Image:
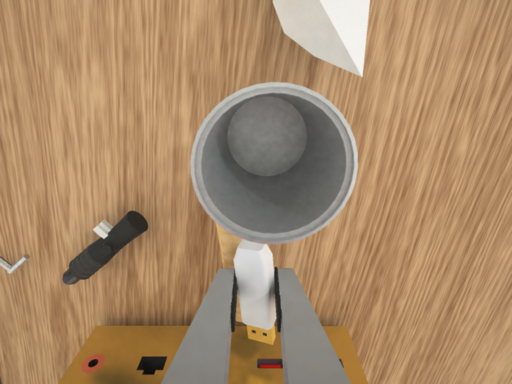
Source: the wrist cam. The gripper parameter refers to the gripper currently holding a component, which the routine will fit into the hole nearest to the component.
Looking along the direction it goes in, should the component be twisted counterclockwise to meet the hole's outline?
Yes.
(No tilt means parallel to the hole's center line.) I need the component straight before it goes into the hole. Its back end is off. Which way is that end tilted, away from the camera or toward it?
Toward the camera.
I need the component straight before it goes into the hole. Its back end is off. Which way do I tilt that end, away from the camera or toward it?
Away from the camera.
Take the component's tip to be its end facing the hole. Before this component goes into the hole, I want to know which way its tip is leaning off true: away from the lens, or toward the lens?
Away from the lens
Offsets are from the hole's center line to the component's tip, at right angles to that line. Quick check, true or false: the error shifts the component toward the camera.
False
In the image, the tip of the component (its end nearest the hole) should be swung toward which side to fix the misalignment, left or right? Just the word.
left
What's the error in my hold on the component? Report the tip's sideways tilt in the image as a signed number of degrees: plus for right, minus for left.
5°
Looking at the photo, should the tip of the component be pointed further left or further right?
It should be pointed further left.
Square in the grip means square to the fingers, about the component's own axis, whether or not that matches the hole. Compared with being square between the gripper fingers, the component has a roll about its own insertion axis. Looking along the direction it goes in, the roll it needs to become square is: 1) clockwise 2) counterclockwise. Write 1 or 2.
2
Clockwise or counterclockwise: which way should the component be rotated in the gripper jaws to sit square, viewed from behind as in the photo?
Counterclockwise
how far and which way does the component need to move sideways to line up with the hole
4.1 mm right
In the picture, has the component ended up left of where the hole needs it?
Yes
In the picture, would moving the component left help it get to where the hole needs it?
No
